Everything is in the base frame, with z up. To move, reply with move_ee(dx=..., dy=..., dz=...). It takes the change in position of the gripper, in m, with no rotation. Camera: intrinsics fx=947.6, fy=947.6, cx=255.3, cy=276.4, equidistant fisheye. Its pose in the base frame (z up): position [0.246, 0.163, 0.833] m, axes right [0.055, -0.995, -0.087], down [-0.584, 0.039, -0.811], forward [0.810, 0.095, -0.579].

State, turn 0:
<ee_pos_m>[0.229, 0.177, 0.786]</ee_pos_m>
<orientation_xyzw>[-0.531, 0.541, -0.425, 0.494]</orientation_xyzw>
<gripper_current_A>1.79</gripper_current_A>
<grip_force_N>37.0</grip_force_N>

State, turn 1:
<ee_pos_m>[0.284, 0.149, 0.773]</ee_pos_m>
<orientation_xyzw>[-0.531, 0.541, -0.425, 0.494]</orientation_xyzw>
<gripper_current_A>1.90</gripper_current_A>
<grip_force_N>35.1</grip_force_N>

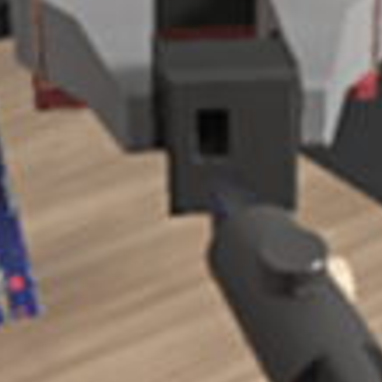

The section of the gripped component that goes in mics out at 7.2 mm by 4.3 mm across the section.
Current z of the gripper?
0.773 m
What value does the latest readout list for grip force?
35.1 N
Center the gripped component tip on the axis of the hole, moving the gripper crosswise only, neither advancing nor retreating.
move_ee(dx=0.000, dy=0.000, dz=-0.004)
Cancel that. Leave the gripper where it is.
move_ee(dx=0.000, dy=0.000, dz=0.000)
